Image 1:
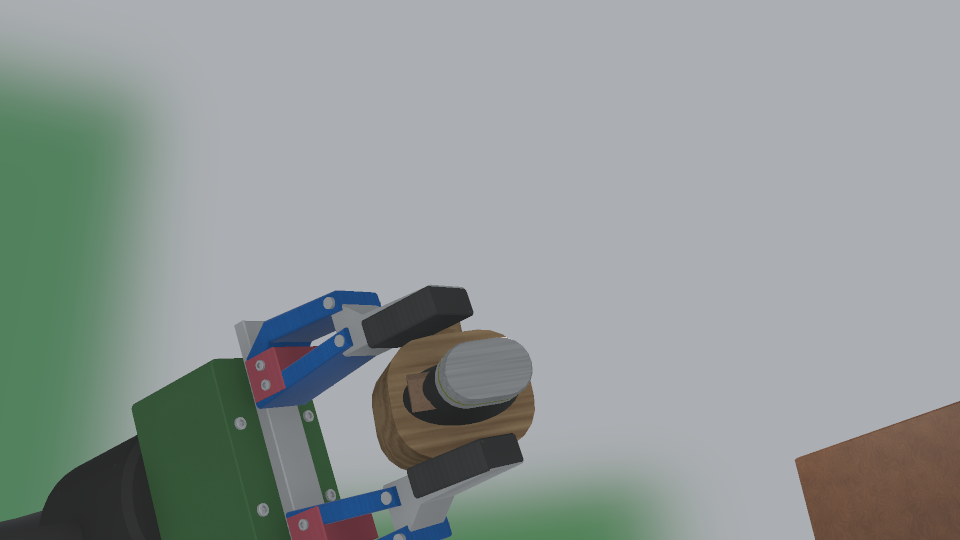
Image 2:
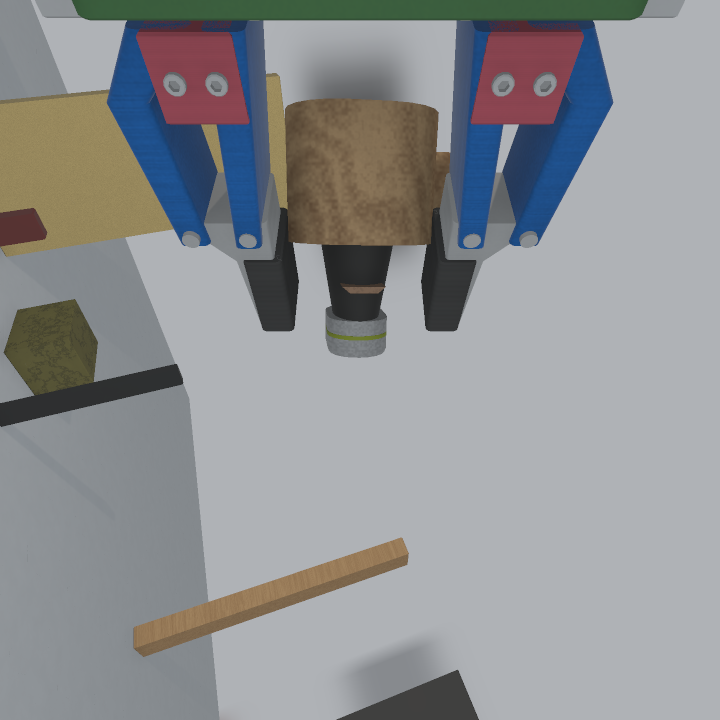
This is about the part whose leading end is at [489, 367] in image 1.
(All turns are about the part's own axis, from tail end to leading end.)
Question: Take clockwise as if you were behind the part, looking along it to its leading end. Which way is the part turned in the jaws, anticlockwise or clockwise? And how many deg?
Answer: Anticlockwise, 7°
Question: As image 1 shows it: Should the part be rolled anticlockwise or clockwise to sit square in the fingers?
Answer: Anticlockwise
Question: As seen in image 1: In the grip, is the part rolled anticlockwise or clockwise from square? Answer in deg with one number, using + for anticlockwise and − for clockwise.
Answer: -7
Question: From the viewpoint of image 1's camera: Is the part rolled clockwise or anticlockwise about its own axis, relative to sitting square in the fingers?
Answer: Clockwise
